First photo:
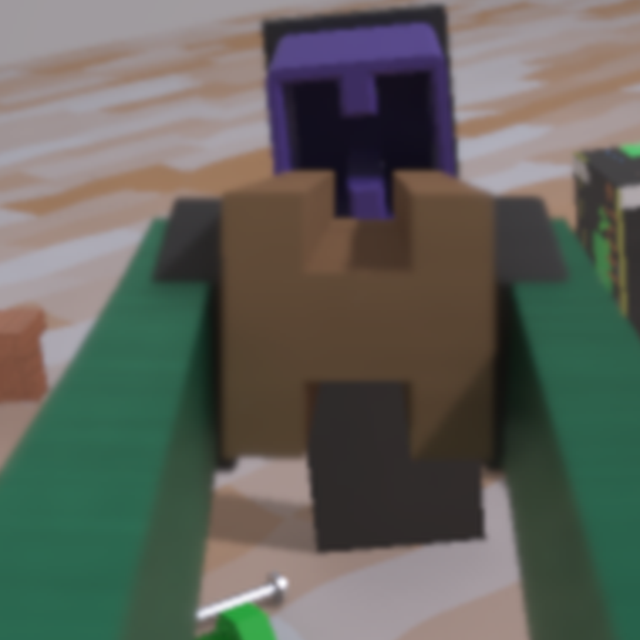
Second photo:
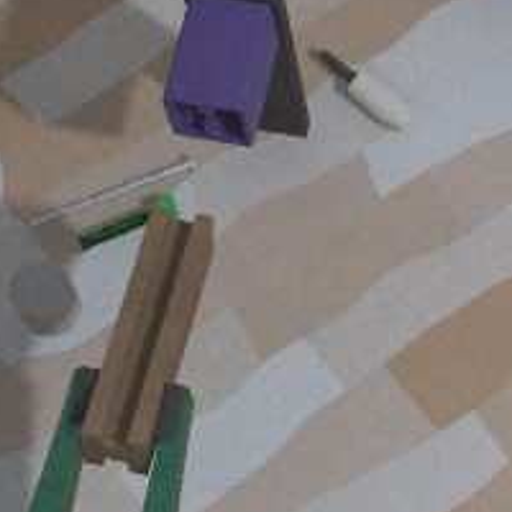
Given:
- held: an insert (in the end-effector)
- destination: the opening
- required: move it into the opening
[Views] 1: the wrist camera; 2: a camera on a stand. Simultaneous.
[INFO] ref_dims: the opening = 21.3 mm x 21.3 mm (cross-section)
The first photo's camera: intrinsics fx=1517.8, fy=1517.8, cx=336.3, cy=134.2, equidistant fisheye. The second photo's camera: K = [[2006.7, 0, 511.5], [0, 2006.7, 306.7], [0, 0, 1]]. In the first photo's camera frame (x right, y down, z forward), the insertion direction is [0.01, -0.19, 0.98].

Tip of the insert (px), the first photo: [363, 249]
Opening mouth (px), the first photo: [362, 151]
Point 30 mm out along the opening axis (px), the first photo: [363, 200]
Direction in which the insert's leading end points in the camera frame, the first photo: [0.02, 0.01, 1.00]
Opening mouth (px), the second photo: [208, 123]
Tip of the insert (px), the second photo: [184, 227]
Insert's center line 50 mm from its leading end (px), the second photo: [141, 366]
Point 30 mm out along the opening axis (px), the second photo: [185, 210]
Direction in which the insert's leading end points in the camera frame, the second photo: [0.16, -0.83, 0.53]
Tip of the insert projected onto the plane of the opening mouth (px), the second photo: [209, 130]
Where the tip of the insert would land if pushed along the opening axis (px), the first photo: [362, 187]

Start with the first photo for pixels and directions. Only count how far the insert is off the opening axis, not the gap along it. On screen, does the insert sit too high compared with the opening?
No

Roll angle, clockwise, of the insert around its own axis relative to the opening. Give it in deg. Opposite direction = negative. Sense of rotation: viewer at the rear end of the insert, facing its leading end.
+5

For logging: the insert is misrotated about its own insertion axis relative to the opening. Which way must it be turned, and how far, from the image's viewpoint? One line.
counterclockwise 5 degrees

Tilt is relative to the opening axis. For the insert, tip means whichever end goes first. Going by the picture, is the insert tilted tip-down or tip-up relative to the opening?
tip-down

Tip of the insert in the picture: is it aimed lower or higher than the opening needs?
lower

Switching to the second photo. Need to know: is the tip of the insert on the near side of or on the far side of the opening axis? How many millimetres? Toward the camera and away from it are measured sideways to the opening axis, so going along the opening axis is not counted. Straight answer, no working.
Far side, 5.2 mm
